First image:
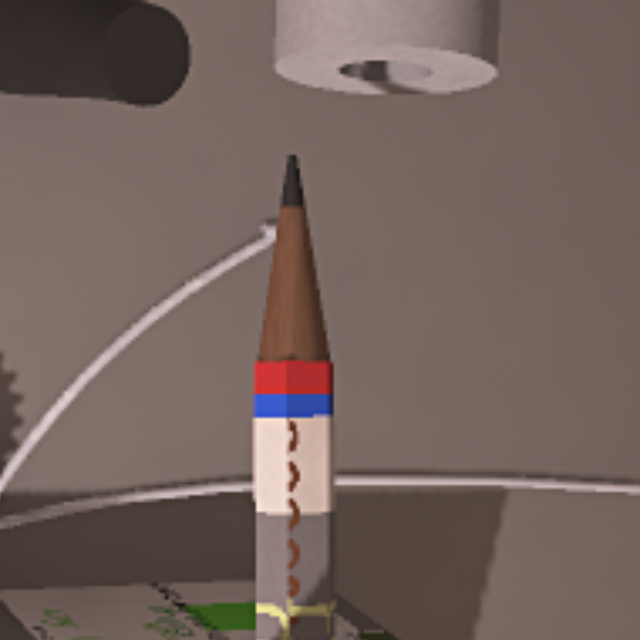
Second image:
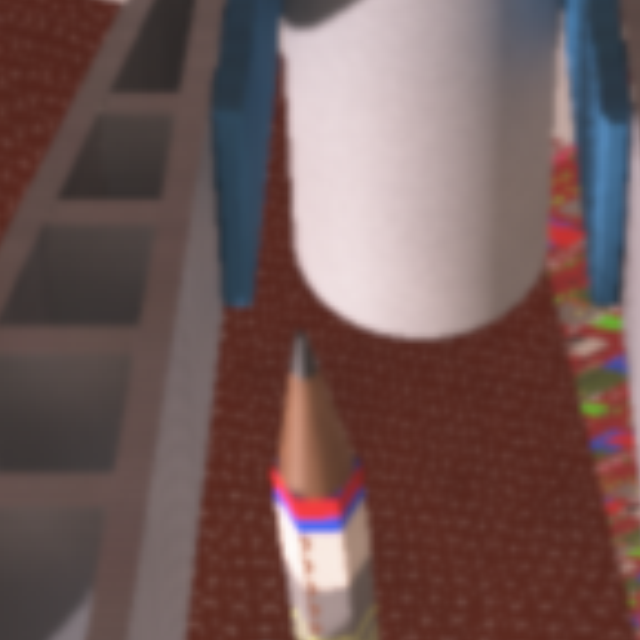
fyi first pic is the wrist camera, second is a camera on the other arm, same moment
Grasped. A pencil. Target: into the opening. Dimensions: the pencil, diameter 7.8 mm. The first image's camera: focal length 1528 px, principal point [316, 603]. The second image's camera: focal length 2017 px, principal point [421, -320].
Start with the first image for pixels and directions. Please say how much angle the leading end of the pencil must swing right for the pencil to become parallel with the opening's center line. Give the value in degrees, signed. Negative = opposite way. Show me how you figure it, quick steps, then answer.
Leading end at [292, 155]
30 mm back along its center line: [295, 493]
If it were straight, that would be at [281, 493]
The difference has a component of 14.0 px right
At about 10.92 px/mm, that's 14.0 / 10.92 = 1.3 mm
Its tail end leans asin(1.3 / 30) = 2° that way, so its leading end points left
Answer: 2
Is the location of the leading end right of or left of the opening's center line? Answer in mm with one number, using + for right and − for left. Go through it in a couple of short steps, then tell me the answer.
Leading end at [292, 155], opening at [385, 71]
Gap along the axis ≈ 9.0 mm
Pushed straight in, it lands at [296, 51]
Its miss has a component of 90.2 px left
Scale that way ≈ 11.05 px/mm
Offset = 90.2 / 11.05 = 8.2 mm
Answer: -8.2
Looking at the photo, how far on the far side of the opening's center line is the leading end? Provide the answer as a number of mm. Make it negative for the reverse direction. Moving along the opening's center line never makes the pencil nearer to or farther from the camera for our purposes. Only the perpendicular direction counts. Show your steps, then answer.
The first image: leading end at [292, 155], opening at [385, 71]
The second image: leading end at [300, 333], opening at [421, 231]
Let g be the gap along the axis, d the offset away from the first image's camera, and s the offset to the right in the first image
s ≈ -8.2 mm
In the first image it looks 7.3 mm out along the axis: 0.98 g + 0.21 d + 0.01 s = 7.3
In the second image it looks 8.2 mm out along the axis: 0.64 g - 0.72 d + 0.28 s = 8.2
Solving: g = 9.0 mm, d = -6.6 mm
Answer: -6.6
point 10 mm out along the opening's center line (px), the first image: [381, 182]
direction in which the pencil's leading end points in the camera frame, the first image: [-0.01, -0.99, -0.13]
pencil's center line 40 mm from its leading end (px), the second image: [333, 604]
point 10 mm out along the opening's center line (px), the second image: [421, 309]
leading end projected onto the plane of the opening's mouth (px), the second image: [296, 263]
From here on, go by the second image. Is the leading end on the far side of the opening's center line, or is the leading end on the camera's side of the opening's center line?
camera's side
